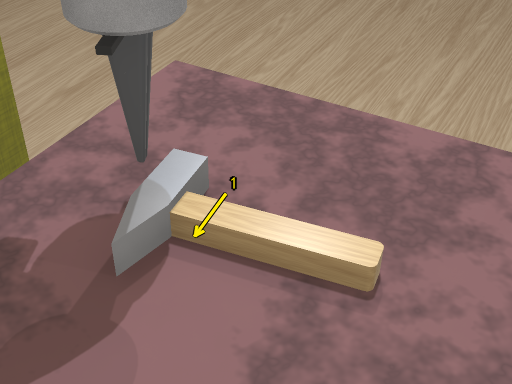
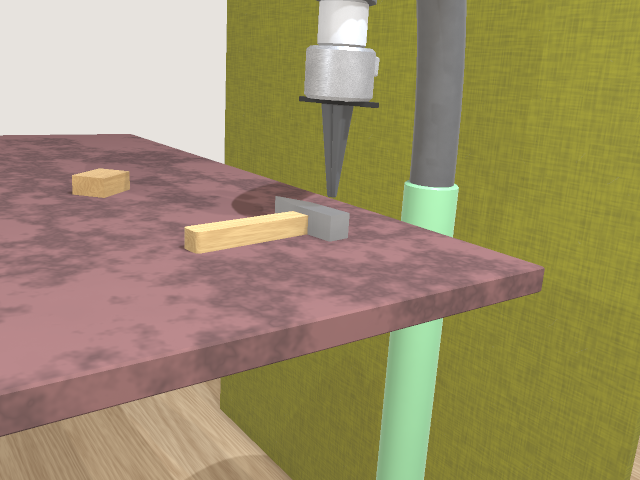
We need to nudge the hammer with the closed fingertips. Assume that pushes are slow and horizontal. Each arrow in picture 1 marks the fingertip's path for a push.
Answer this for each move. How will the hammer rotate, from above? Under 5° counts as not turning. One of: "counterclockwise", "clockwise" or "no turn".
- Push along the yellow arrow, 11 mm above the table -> clockwise
